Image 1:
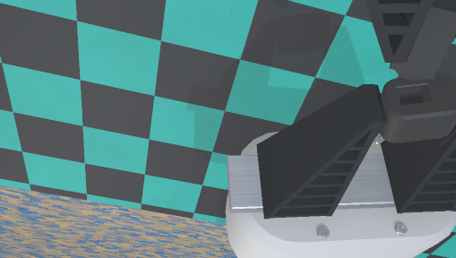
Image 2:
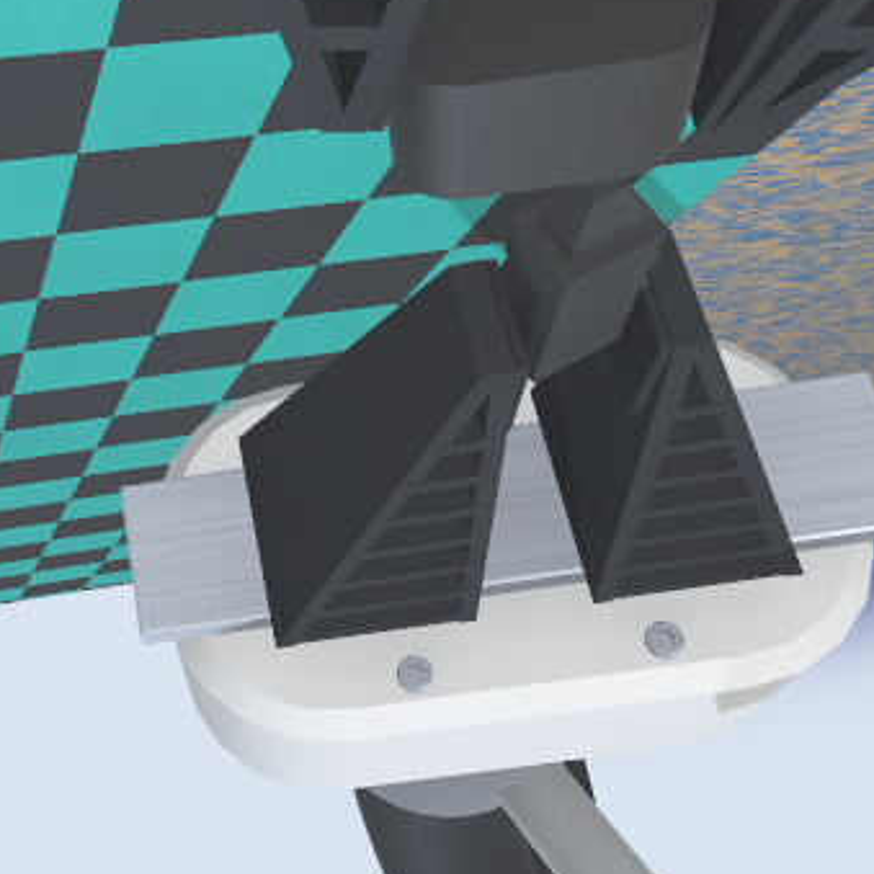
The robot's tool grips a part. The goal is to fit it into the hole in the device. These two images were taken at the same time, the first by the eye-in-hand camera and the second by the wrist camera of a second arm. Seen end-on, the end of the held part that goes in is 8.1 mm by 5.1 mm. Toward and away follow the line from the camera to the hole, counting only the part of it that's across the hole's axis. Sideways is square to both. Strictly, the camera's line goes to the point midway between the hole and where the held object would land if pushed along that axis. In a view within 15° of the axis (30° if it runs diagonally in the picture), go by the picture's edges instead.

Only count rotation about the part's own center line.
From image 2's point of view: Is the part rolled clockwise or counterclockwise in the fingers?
Counterclockwise

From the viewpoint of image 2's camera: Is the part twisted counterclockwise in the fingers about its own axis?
Yes

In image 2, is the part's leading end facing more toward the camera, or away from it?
Toward

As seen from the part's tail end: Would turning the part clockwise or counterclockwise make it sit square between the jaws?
Counterclockwise
